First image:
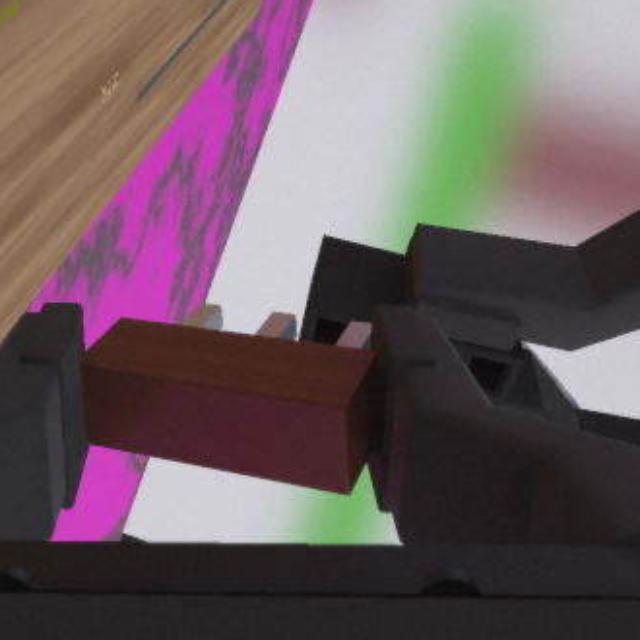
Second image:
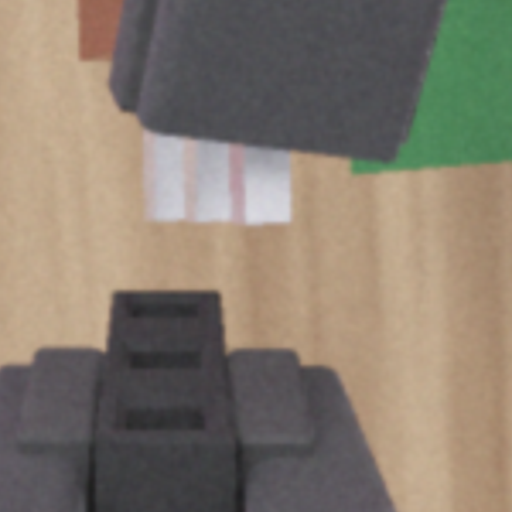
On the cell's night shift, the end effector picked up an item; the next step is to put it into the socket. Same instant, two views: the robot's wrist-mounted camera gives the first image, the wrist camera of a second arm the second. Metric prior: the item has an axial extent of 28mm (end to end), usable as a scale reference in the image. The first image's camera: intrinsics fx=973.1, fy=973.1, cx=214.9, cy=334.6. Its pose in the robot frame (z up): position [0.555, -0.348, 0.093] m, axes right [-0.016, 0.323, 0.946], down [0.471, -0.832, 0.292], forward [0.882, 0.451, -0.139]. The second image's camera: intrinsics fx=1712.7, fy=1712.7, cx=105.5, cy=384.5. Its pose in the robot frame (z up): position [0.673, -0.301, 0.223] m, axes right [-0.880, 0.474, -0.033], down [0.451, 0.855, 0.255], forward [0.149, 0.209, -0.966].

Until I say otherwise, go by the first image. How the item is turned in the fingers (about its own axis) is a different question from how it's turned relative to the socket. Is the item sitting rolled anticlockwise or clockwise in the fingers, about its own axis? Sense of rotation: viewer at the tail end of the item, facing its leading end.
Anticlockwise
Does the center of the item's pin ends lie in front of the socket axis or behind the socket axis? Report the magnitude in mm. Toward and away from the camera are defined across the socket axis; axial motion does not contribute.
In front, 6.1 mm
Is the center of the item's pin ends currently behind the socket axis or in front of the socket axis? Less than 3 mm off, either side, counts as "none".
In front
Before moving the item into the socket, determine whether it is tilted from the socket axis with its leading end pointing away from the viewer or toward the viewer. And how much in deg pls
0 deg
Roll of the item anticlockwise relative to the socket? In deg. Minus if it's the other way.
17
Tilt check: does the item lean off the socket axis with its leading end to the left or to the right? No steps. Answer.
Right
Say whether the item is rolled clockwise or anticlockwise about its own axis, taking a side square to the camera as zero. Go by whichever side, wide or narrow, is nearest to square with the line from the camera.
Anticlockwise
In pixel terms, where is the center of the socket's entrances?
(407, 356)
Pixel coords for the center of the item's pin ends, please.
(285, 323)
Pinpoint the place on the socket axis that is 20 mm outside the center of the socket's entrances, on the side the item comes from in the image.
(403, 438)
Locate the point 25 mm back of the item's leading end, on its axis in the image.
(214, 416)
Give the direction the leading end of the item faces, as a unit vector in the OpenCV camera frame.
[0.41, -0.48, 0.77]
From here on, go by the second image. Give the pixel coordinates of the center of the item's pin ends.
(211, 220)
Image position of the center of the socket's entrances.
(165, 353)
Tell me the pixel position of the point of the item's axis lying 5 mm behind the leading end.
(210, 159)
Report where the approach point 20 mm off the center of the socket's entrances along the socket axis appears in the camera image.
(167, 81)
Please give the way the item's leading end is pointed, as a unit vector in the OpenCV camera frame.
[0.02, 0.99, 0.11]
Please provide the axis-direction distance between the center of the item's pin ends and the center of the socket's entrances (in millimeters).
5.0 mm
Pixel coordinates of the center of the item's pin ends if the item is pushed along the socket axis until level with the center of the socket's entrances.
(210, 278)
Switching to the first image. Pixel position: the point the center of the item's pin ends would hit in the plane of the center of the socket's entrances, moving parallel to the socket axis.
(289, 306)
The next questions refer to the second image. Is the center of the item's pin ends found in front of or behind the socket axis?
Behind
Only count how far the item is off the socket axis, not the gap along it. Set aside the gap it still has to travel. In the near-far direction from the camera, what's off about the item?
It's too far from the camera.
